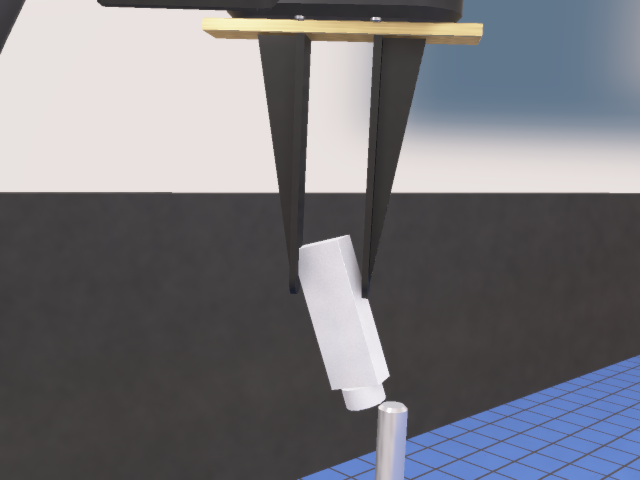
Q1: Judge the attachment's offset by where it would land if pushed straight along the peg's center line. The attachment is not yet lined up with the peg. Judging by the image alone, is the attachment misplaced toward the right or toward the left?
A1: Toward the left

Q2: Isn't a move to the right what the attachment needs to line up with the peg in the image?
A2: Yes

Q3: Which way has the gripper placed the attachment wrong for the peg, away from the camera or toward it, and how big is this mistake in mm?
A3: Toward the camera, 12.9 mm.

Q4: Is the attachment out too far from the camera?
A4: No

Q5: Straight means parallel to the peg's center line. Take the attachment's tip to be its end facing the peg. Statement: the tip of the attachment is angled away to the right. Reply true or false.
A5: true

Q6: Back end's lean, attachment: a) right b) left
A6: b
